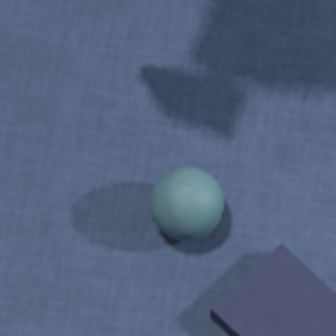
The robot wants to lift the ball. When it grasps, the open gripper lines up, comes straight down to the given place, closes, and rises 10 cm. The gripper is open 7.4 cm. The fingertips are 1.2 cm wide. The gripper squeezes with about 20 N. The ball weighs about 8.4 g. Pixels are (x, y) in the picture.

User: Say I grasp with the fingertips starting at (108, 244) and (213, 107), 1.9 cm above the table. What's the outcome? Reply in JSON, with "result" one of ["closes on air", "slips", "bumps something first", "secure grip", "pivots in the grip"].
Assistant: {"result": "slips"}
